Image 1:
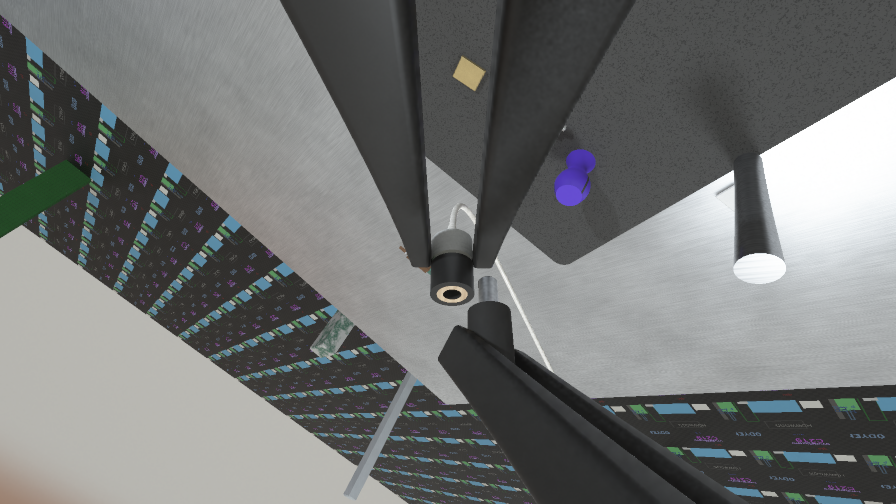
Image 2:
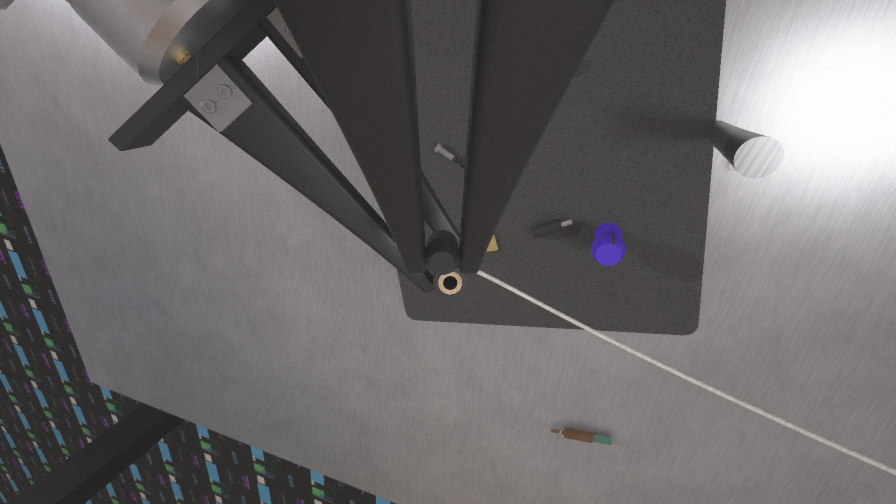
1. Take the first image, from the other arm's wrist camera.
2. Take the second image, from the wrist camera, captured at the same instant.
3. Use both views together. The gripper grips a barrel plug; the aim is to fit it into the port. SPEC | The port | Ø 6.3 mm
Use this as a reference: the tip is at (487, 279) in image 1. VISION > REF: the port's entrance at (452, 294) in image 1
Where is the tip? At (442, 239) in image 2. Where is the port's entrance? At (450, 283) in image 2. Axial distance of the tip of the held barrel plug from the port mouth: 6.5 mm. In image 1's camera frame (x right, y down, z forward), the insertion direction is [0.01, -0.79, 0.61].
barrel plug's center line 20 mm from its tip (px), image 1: (490, 342)
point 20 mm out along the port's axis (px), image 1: (452, 349)
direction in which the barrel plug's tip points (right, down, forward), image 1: [0.02, -0.79, 0.62]
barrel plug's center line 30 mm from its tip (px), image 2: (442, 257)
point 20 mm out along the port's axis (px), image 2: (451, 298)
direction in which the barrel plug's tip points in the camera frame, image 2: [0.00, -0.24, 0.97]
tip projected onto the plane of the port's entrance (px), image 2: (442, 236)
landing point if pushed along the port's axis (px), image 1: (486, 261)
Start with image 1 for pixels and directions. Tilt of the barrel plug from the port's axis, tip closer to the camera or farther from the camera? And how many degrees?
farther, 1°
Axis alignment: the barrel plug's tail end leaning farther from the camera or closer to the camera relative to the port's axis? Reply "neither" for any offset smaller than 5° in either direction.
neither
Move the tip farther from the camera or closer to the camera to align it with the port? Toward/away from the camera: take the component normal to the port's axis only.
farther
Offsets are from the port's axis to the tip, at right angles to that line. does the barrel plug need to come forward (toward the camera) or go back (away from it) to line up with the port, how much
back, 18 mm
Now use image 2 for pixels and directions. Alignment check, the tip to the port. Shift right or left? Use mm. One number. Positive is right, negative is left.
3
